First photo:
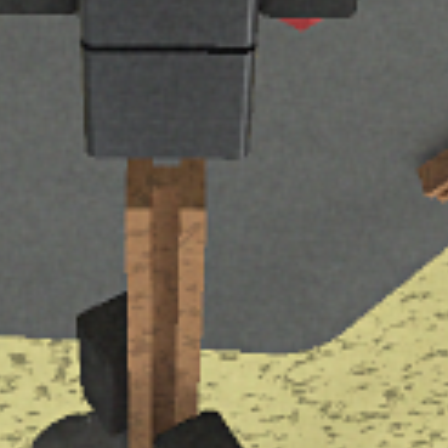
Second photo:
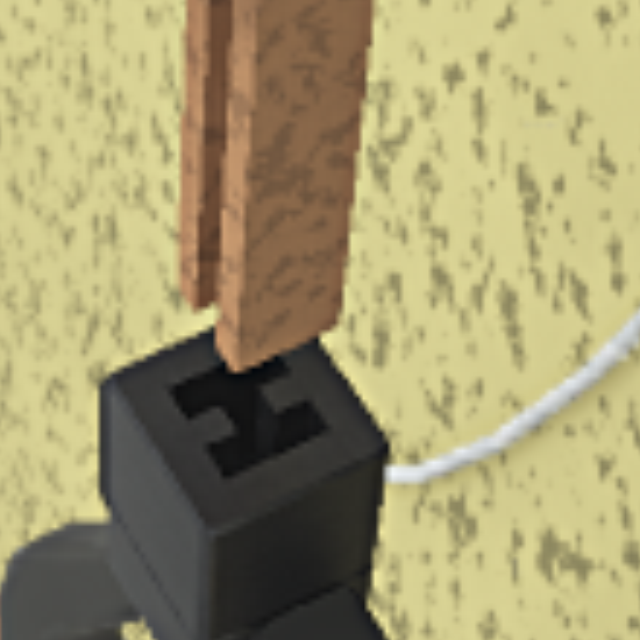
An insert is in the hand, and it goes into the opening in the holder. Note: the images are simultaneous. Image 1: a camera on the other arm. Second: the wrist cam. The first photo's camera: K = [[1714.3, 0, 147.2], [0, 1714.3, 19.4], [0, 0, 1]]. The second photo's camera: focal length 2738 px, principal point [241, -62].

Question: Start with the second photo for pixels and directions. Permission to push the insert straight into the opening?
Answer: Yes. It's lined up and straight, so guide it straight in.
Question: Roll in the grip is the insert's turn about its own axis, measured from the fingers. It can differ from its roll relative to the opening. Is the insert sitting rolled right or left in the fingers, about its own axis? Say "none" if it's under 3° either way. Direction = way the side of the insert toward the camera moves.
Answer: right
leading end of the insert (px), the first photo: [166, 176]
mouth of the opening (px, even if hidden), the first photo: [167, 98]
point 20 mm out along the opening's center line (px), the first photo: [166, 229]
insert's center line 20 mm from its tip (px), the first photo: [164, 294]
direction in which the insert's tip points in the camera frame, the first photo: [0.00, -0.67, -0.74]
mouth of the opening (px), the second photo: [248, 409]
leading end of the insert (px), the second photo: [257, 305]
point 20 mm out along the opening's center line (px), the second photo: [260, 224]
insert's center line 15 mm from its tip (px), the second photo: [268, 155]
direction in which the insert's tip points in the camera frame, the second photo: [-0.04, 0.68, 0.73]
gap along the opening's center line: 11.7 mm
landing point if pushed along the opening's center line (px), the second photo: [250, 409]
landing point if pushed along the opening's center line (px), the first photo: [167, 97]
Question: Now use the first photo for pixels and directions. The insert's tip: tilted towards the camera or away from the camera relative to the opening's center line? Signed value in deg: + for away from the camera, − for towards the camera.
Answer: 0
